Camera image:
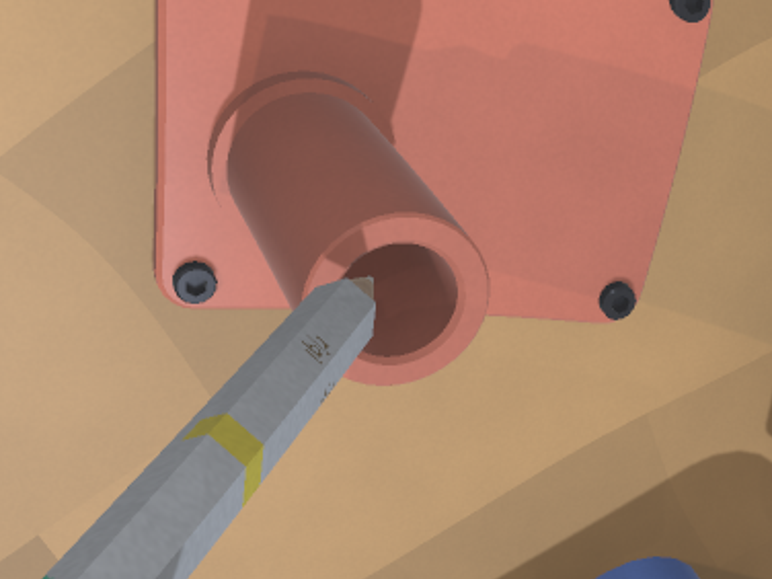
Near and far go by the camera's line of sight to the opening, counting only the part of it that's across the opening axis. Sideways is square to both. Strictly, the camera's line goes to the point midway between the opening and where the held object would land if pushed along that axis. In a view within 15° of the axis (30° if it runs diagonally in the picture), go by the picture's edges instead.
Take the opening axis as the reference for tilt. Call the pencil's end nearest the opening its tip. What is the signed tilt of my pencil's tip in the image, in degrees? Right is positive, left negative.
24°
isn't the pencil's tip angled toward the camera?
no
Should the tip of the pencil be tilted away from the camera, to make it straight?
No
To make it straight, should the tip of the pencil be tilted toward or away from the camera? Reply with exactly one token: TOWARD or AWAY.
TOWARD
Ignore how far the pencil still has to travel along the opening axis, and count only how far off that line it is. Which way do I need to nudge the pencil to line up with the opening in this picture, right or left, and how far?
Right, 1.2 mm
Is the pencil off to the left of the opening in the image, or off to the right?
It's off to the left.
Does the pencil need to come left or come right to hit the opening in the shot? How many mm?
Right, 1.2 mm
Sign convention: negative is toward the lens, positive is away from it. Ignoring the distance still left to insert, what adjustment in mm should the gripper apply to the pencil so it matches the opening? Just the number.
5.0
